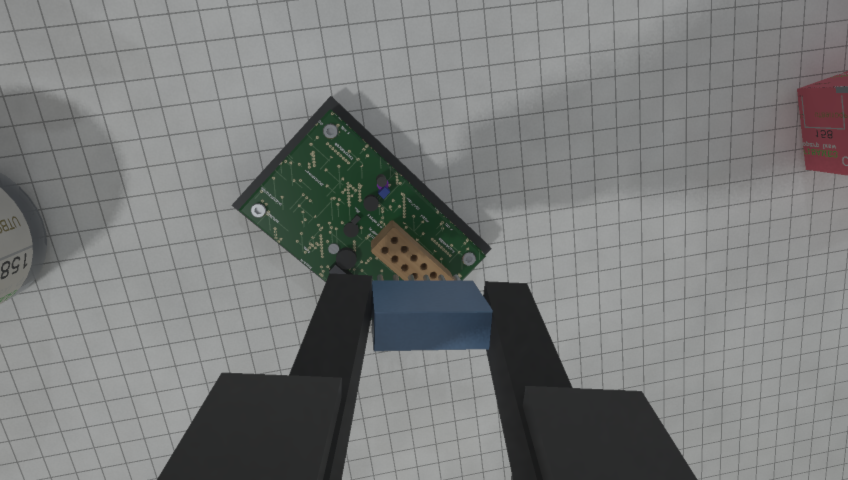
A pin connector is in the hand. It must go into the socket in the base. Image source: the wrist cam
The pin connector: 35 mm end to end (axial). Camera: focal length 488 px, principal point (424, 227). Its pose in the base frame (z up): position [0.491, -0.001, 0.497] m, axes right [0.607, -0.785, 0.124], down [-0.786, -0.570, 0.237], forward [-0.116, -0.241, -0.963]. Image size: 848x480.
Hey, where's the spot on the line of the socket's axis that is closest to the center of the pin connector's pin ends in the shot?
(420, 286)
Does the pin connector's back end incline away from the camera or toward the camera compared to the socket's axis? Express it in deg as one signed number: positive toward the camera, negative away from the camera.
0
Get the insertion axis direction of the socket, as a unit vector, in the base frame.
[0.00, 0.00, -1.00]
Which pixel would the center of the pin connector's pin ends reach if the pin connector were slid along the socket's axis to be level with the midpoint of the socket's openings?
(411, 265)
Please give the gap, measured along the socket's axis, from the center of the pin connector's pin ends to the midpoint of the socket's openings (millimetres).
20.5 mm
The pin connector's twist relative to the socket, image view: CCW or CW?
CCW
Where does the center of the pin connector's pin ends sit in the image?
(417, 284)
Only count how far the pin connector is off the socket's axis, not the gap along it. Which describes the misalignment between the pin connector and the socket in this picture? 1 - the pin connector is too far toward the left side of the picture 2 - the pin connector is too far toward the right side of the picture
1
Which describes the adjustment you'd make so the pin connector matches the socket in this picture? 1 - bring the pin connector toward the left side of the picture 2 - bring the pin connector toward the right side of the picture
2
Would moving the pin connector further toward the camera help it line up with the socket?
No
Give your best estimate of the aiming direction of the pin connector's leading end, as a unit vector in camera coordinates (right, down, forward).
[-0.13, -0.24, 0.96]
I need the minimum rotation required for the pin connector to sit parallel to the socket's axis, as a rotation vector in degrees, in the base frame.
[0, 0, 0]
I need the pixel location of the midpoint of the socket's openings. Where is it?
(414, 267)
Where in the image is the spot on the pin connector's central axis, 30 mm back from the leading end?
(430, 323)
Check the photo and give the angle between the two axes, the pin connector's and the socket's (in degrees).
0°
